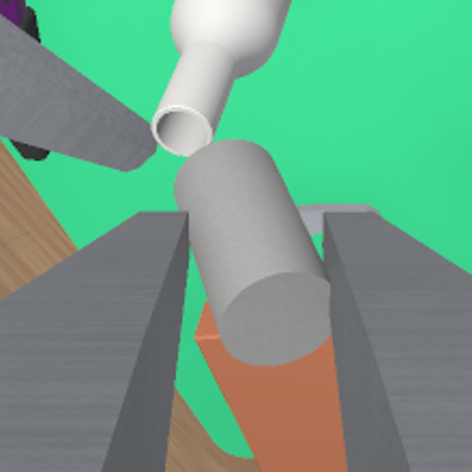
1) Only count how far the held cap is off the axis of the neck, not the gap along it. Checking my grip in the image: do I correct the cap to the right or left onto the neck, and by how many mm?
Left, 9.0 mm

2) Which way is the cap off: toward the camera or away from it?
Toward the camera, 3.9 mm.

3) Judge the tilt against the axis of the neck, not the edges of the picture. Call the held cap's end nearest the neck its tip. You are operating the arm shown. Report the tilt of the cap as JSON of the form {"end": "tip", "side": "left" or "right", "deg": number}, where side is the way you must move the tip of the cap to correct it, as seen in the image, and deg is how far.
{"end": "tip", "side": "right", "deg": 23}

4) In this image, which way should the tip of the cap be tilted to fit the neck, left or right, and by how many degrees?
Right, 23 degrees

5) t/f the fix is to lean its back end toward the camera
false

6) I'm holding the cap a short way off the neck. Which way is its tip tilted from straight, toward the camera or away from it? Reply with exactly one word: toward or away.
away
